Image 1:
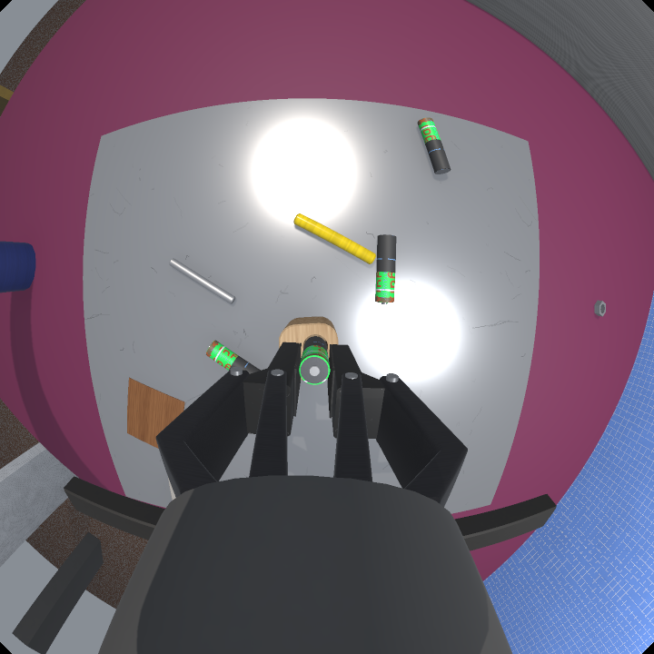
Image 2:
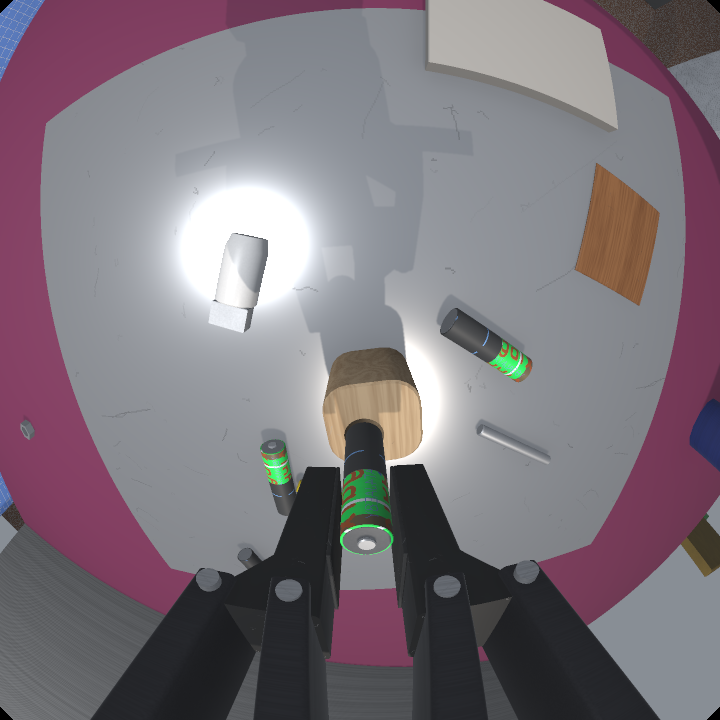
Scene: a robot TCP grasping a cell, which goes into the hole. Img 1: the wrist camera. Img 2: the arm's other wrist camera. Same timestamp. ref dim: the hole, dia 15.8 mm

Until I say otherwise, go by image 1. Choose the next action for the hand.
It's lined up and straight, so slide it straight in.
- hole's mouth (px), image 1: [315, 346]
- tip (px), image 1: [315, 347]
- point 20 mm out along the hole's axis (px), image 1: [315, 354]
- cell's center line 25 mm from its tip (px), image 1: [315, 357]
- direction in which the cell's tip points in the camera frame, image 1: [-0.03, -0.14, 0.99]
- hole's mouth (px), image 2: [364, 435]
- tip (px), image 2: [364, 436]
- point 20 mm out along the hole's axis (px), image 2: [365, 468]
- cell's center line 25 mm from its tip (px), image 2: [365, 480]
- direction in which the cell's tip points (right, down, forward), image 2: [0.00, -0.35, 0.93]
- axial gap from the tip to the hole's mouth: 1.1 mm
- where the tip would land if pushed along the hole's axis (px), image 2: [364, 435]
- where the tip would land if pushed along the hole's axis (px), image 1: [315, 346]
